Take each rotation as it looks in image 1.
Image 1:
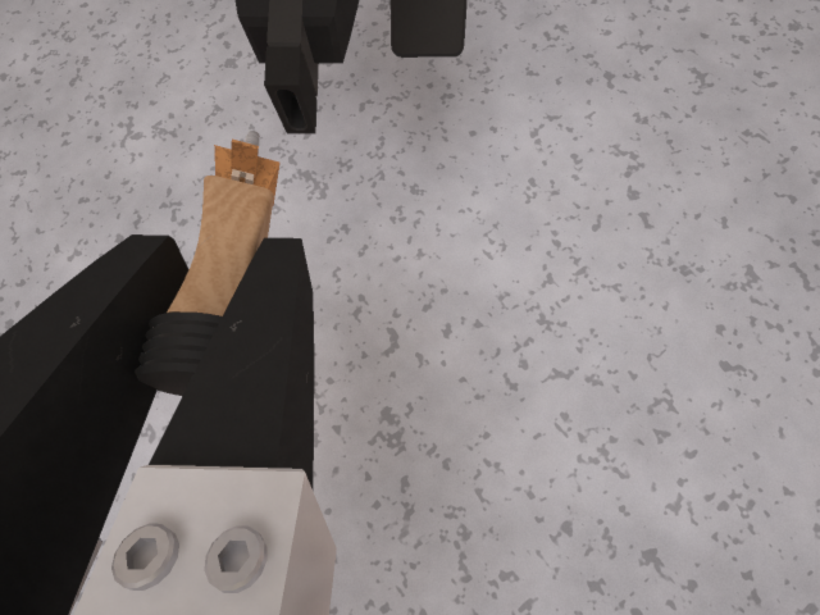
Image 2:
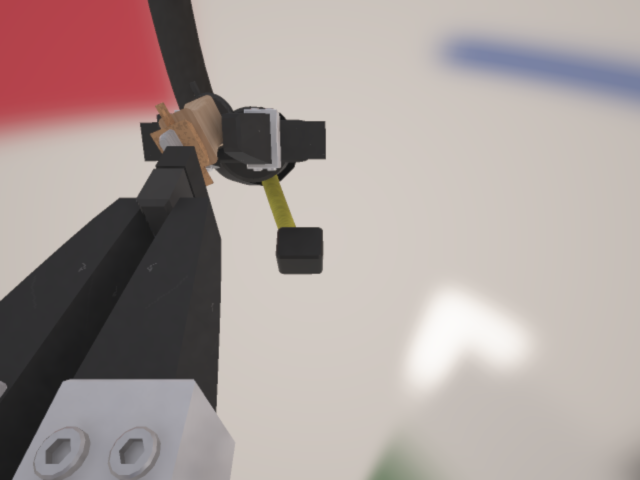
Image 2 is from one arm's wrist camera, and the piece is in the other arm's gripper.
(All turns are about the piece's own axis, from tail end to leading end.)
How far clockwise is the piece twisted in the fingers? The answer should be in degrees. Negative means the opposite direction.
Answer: 20
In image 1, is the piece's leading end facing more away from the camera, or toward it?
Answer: away
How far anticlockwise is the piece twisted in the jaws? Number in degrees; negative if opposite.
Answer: -20
